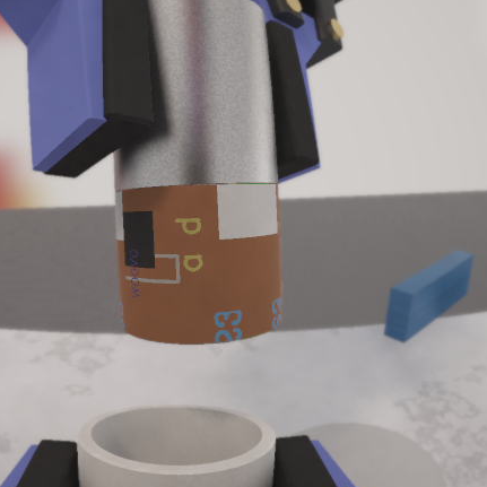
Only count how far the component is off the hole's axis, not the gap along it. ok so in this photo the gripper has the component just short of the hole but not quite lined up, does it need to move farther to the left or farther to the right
farther to the left
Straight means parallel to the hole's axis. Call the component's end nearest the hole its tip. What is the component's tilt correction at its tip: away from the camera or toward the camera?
The tip needs 7° toward the camera.
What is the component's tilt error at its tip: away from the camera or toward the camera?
The tip is off by 7° away from the camera.
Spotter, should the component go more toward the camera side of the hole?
Yes
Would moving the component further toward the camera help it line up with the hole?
Yes
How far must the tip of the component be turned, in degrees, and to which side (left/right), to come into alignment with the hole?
3 degrees, left
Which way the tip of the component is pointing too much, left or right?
It points too much to the right.
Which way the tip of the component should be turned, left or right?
It should be turned to the left.
